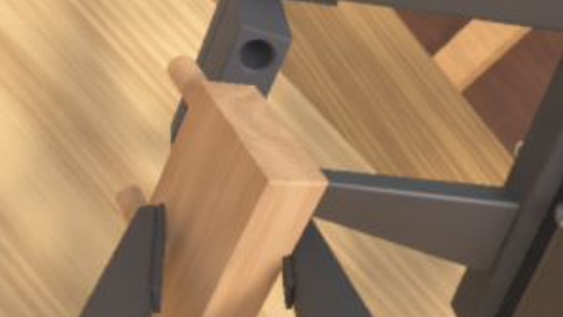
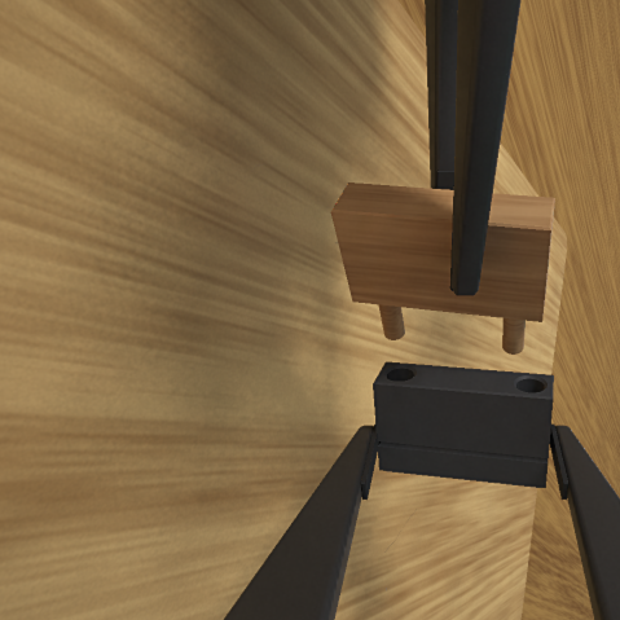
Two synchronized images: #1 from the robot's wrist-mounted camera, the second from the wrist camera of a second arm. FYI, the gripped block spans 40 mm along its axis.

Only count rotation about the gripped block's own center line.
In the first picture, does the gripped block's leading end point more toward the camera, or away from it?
Away
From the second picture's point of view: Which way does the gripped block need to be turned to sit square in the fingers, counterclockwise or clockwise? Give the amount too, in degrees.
24° counterclockwise
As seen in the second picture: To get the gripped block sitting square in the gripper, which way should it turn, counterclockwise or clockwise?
Counterclockwise
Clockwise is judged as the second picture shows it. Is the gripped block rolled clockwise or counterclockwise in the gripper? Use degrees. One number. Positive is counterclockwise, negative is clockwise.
-24
